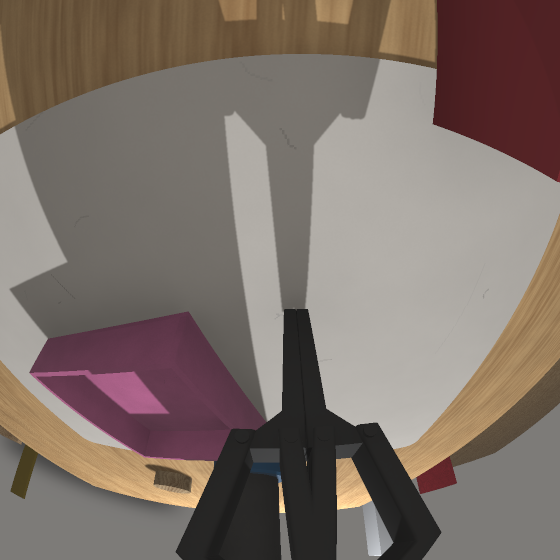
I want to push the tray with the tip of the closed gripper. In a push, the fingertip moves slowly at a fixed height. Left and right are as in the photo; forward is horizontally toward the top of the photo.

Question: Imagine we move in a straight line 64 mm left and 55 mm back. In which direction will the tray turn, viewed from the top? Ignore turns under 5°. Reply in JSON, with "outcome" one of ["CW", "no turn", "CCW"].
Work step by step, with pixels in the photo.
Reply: The push goes from (295, 322) to (189, 382).
In the photo, it goes mostly left.
The center of mass is at (158, 402). Projected to the push's height, it's at (159, 398).
The push's line passes through the center of mass.
Pushing left, through the center of mass, slides it with almost no turn.
Answer: {"outcome": "no turn"}
